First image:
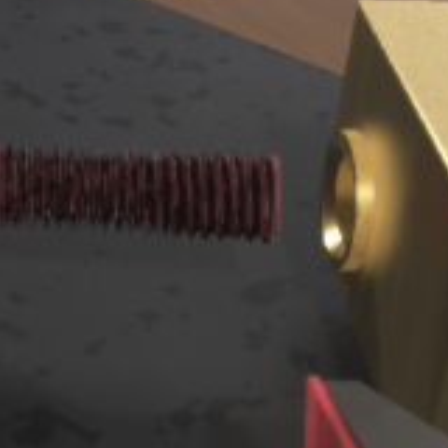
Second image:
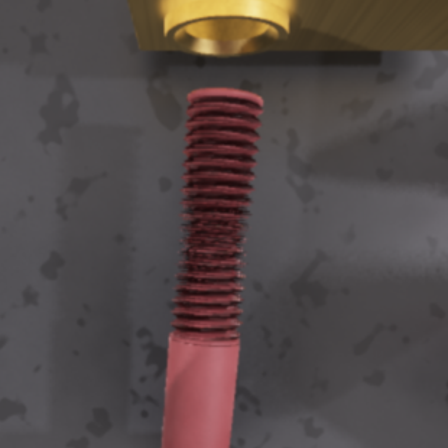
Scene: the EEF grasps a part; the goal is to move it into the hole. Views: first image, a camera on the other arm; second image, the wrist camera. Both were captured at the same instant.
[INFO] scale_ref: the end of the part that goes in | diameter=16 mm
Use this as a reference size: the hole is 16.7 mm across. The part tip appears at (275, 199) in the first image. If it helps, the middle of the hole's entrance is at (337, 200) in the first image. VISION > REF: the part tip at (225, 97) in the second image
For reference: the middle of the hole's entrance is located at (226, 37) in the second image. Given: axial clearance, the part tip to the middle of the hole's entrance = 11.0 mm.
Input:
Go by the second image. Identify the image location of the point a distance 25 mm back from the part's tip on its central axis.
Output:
(214, 224)
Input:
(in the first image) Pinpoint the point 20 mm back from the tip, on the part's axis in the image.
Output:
(160, 193)
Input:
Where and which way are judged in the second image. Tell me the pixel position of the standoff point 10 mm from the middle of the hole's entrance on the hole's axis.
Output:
(225, 92)
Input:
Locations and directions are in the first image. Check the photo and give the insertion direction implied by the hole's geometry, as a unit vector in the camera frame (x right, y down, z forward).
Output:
[1.00, 0.01, 0.07]
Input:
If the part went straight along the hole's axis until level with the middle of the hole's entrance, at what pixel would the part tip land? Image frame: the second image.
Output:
(226, 37)
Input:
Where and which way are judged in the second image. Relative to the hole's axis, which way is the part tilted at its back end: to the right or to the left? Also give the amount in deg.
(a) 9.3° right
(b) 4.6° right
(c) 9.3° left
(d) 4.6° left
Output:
d
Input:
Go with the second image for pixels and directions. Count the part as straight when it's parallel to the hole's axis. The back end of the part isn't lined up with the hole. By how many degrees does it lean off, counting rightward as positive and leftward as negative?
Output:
-4.6°
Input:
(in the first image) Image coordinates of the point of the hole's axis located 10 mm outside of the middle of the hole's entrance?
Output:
(280, 199)
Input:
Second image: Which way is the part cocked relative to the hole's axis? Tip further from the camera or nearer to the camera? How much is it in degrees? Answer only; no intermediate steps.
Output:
0.2° nearer
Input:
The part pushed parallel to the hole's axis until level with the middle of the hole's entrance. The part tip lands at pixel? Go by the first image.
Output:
(337, 200)
